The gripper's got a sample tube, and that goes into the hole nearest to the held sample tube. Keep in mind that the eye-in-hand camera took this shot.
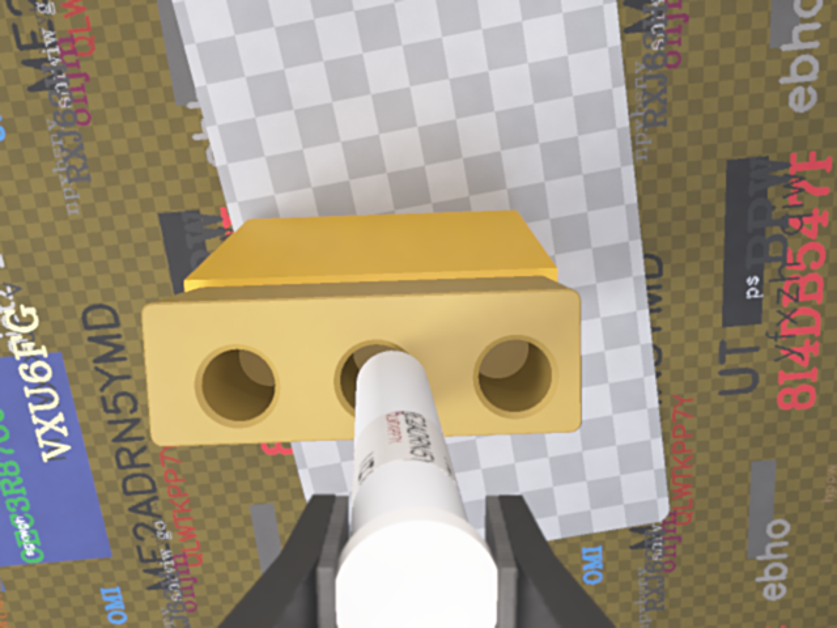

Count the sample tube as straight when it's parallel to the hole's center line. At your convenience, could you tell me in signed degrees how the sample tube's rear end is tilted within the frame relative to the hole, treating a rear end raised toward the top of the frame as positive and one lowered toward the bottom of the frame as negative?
-4°

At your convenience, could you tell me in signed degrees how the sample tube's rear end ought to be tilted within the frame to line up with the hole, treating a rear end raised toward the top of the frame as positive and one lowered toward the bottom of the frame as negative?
+4°

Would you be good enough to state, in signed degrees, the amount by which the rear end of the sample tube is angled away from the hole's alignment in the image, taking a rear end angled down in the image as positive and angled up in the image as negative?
+4°

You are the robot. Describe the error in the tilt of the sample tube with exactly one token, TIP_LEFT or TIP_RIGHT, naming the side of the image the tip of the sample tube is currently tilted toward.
TIP_LEFT

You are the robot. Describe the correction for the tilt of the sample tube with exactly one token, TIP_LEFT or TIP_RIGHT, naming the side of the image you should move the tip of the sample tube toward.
TIP_RIGHT

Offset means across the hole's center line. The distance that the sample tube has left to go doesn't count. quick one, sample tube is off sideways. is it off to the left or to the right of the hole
to the right

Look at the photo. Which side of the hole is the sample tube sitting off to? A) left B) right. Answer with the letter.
B

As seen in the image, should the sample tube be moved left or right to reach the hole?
Left
